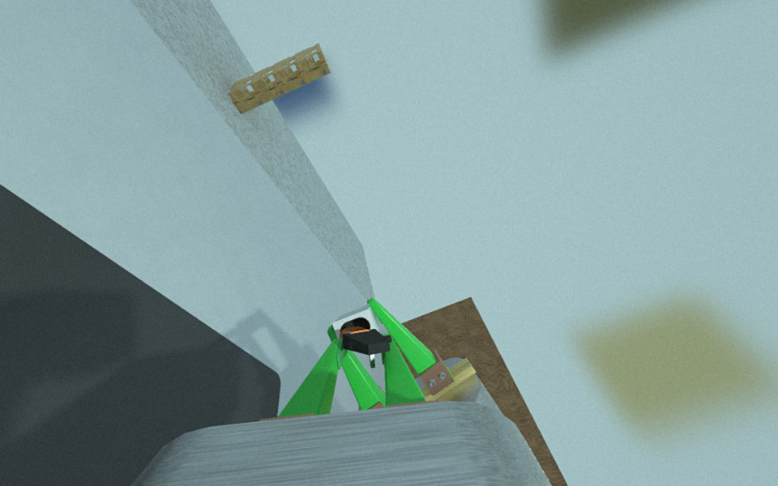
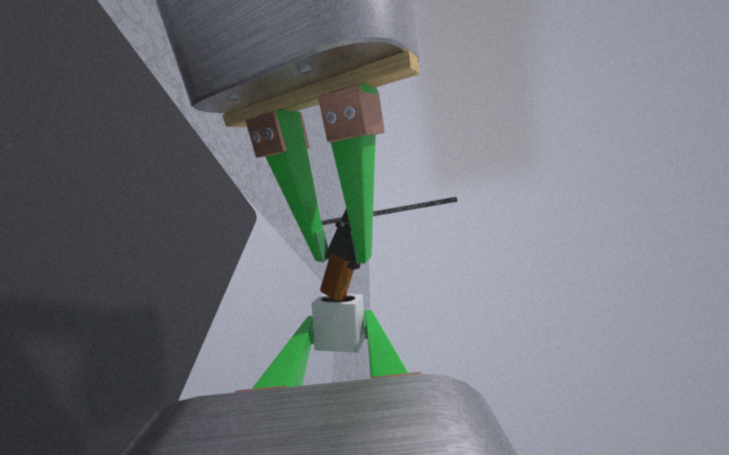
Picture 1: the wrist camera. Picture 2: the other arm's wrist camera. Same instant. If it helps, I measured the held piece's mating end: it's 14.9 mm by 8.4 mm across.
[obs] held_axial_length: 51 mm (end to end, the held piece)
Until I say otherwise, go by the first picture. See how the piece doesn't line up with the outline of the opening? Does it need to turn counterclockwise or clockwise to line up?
counterclockwise
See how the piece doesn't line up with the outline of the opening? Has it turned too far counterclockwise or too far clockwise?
clockwise
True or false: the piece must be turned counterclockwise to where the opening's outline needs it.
True
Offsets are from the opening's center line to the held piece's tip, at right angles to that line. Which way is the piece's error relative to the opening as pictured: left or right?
Left
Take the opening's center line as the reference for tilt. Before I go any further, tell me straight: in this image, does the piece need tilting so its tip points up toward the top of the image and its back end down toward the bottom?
Yes
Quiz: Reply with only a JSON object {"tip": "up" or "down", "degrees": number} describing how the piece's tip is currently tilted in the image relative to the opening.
{"tip": "down", "degrees": 6}
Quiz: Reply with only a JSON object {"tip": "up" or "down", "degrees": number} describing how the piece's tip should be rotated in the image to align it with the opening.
{"tip": "up", "degrees": 6}
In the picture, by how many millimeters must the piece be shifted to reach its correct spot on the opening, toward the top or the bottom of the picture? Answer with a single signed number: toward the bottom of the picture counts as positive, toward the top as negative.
-2.5 mm
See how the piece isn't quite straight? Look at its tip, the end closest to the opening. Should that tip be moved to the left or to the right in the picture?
Right
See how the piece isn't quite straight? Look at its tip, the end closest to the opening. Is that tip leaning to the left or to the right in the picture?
Left
